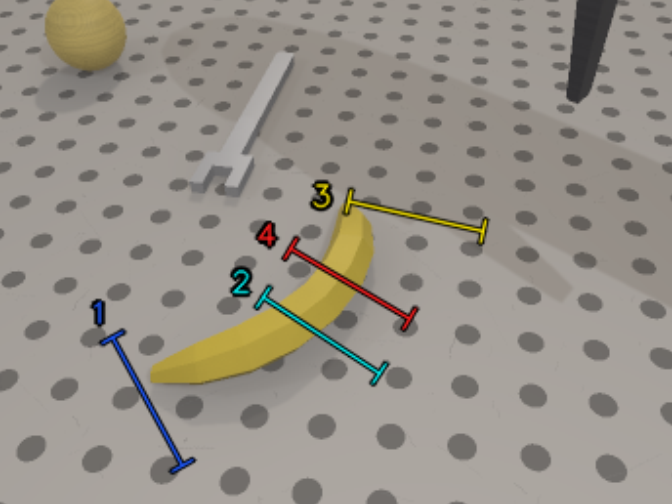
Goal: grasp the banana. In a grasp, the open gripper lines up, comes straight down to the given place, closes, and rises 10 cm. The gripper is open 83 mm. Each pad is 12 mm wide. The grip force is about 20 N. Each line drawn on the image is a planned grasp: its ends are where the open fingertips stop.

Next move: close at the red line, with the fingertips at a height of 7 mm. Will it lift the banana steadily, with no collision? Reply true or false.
true
